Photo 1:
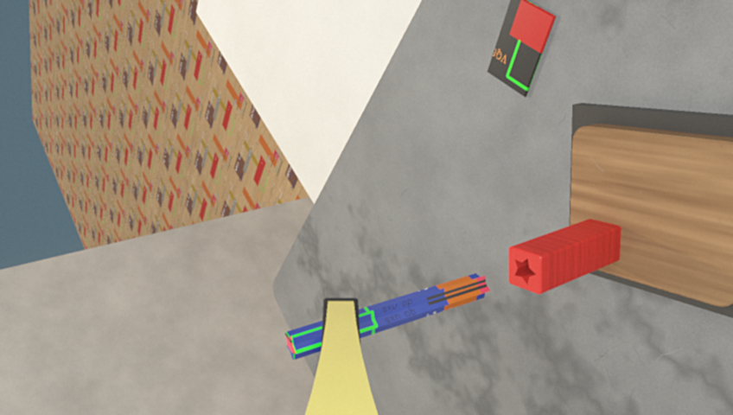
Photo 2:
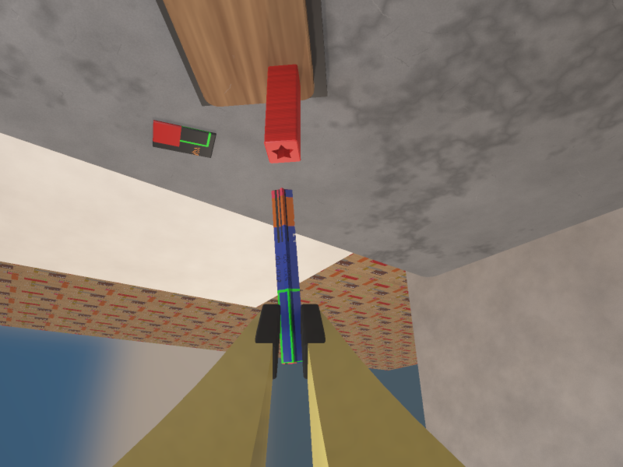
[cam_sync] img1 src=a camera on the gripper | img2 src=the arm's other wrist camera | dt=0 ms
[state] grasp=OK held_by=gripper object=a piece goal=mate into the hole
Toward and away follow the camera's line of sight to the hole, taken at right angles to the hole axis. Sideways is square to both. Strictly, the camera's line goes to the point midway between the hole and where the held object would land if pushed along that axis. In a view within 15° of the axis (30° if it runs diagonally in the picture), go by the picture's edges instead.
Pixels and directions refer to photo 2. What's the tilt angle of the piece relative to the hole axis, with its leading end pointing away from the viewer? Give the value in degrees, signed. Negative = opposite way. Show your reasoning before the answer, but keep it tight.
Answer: If it were straight, the piece would be seen about 56° from end-on
It's seen about 67° from end-on
Its rear end leans 67 - 56 = 11° away from the viewer, so its leading end points toward the viewer
=> -11
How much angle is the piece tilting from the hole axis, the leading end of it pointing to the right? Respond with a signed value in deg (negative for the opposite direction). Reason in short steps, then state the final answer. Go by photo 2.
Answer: Leading end at (281, 191)
50 mm back along its center line: (289, 310)
If it were straight, that would be at (279, 305)
The difference has a component of 11.0 px to the right
At about 2.67 px/mm, that's 11.0 / 2.67 = 4.1 mm
Its rear end leans asin(4.1 / 50) = 5° that way, so its leading end points to the left
=> -5
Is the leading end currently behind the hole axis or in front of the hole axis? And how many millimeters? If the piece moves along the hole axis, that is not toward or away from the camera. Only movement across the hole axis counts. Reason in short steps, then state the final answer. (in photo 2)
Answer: Photo 2: leading end at (281, 191), hole at (282, 152)
Photo 1: leading end at (483, 284), hole at (523, 270)
Let g be the gap along the axis, d the offset away from photo 2's camera, and s the offset to the right in photo 2
s ≈ -0.1 mm
In photo 2 it looks 15.9 mm out along the axis: 0.78 g + 0.63 d = 15.9
In photo 1 it looks -0.6 mm across the axis (down is positive): -0.65 d + 0.76 s = -0.6
Solving: g = 19.7 mm, d = 0.8 mm
=> Behind, 0.8 mm
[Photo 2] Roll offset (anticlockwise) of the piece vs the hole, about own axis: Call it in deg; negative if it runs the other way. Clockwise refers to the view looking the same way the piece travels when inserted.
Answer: -8
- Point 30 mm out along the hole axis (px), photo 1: (462, 294)
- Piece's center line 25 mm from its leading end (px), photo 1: (418, 304)
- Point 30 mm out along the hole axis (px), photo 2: (281, 211)
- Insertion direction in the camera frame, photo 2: [-0.01, -0.89, 0.46]
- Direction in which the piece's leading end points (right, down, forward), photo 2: [-0.08, -0.95, 0.29]
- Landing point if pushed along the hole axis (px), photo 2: (282, 153)
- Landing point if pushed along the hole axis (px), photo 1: (522, 269)
